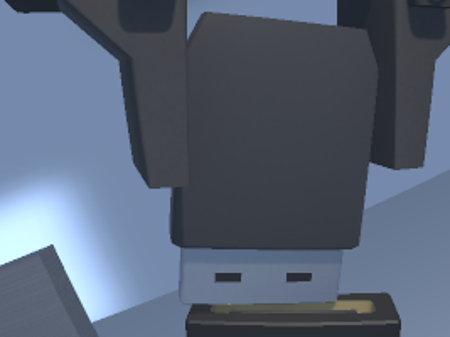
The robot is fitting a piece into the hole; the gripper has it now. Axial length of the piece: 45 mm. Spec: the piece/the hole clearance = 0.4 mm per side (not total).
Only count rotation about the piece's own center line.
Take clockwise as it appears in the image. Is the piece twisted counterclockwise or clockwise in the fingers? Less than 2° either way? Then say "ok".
Clockwise
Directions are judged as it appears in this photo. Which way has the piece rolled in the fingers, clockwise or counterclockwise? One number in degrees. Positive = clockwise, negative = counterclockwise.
7
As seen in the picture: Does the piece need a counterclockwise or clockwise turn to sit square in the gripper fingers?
Counterclockwise
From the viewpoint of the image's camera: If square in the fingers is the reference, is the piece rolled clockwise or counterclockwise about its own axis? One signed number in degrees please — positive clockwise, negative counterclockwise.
7
